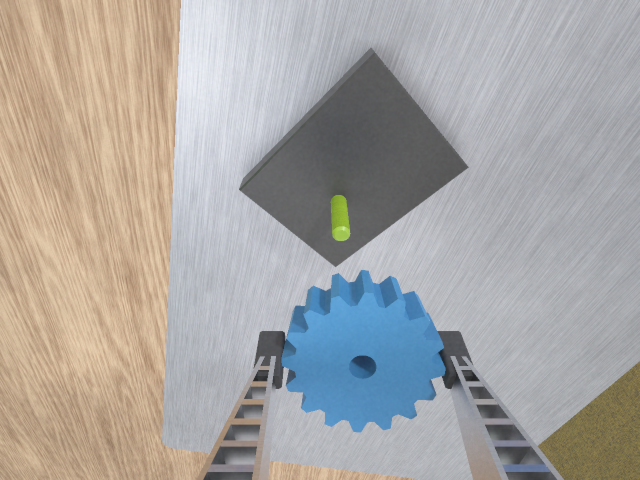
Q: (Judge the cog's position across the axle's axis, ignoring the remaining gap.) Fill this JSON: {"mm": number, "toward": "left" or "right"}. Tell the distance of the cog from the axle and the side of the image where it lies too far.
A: {"mm": 3, "toward": "right"}
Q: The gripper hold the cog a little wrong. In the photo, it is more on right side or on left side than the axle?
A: Right side
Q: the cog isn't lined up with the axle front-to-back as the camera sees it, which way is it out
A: back, away from the camera
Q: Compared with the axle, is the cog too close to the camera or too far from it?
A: Too far
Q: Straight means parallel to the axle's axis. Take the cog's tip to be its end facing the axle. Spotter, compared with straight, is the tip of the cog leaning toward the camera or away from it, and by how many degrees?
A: Away from the camera, 18°
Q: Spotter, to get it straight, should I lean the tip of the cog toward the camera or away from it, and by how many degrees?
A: Toward the camera, 18°
